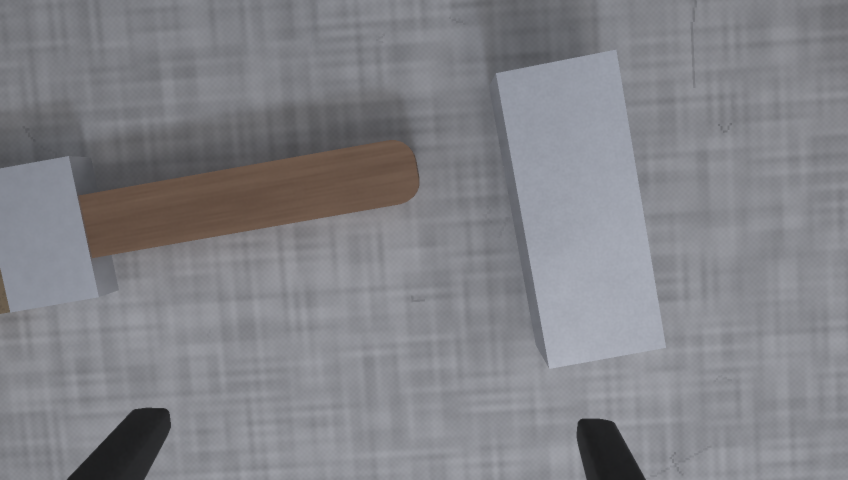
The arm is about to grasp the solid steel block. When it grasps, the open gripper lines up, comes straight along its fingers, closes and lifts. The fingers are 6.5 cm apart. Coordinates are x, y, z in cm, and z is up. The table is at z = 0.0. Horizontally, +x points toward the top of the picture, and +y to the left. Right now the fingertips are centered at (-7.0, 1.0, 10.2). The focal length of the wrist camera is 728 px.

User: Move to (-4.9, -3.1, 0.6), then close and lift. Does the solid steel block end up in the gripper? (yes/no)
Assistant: yes

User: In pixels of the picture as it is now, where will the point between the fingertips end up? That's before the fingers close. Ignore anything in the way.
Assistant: (546, 240)

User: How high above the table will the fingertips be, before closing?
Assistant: 0.6 cm

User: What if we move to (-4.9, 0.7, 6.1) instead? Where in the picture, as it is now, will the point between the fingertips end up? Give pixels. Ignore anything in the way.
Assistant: (403, 264)

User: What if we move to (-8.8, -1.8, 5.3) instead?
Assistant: (517, 430)

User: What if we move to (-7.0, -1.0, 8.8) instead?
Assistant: (493, 399)

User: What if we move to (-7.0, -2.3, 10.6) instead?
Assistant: (582, 435)

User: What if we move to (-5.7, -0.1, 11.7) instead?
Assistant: (439, 369)

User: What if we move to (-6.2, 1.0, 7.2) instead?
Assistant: (386, 334)
